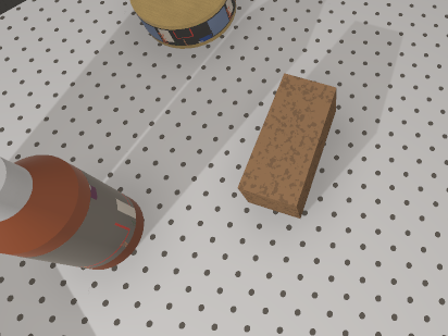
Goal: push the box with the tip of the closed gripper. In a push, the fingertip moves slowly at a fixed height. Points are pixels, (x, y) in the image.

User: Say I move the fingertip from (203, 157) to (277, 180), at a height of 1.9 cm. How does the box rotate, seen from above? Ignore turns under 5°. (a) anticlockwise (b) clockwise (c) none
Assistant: a
